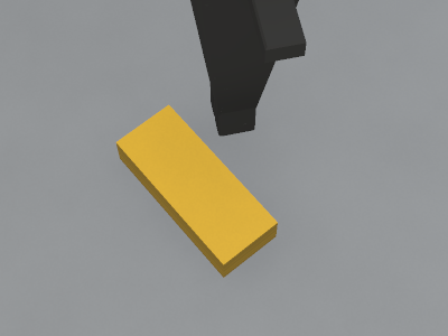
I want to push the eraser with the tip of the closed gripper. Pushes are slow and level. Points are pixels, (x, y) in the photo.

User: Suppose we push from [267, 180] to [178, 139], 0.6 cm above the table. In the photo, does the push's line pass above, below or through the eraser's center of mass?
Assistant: Above it

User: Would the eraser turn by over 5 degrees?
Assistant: Yes
